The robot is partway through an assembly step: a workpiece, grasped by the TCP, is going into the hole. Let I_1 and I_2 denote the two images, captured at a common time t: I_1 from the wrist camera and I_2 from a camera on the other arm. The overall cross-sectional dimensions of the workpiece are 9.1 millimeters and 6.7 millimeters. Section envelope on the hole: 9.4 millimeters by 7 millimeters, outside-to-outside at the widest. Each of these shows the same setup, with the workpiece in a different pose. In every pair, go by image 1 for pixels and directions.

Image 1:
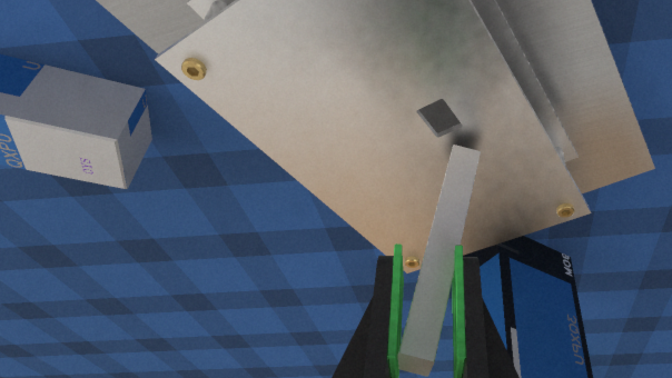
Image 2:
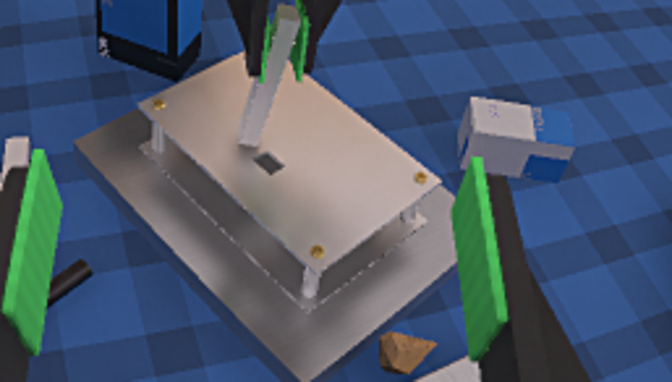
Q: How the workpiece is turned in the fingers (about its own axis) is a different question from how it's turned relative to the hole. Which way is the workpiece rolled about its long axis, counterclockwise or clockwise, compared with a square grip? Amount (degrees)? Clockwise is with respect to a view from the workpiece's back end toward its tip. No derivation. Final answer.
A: Clockwise, 7.2°

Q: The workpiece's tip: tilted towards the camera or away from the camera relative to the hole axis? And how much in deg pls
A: Towards, 2.9°

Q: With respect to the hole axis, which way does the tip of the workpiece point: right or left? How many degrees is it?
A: Right, 11.8°

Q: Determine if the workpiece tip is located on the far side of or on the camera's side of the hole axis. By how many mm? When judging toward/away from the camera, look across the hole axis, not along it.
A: Far side, 11.0 mm
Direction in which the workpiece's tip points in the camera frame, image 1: [0.21, -0.81, 0.55]

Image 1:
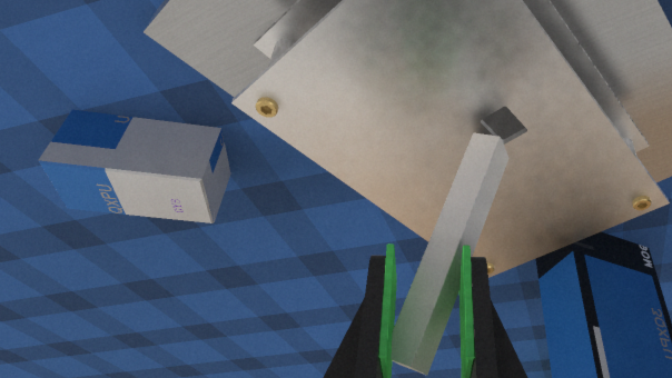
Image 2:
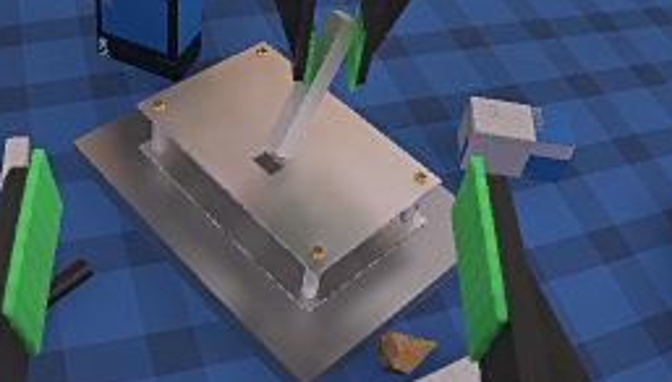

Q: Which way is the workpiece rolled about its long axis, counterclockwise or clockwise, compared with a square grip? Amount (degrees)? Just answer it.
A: Counterclockwise, 21.7°

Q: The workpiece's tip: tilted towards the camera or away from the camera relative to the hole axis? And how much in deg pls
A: Towards, 15.5°

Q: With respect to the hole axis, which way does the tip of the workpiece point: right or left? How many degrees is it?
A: Right, 23.7°

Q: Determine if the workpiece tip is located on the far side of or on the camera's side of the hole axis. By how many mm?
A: Far side, 2.0 mm
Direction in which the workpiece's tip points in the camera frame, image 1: [0.36, -0.88, 0.30]
